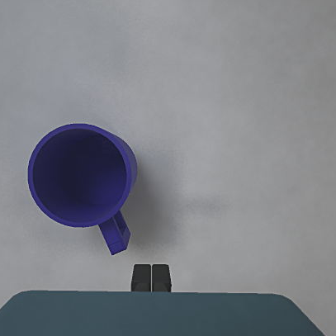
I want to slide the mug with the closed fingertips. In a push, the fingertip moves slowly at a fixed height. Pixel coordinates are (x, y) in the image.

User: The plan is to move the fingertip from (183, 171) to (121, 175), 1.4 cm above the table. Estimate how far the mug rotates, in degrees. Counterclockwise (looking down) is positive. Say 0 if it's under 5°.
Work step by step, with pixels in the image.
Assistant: In the image, it goes mostly left.
The center of mass is at (95, 178). Projected to the push's height, it's at (99, 176).
The push's line passes through the center of mass.
Pushing left, through the center of mass, slides it with almost no turn.
Answer: 0
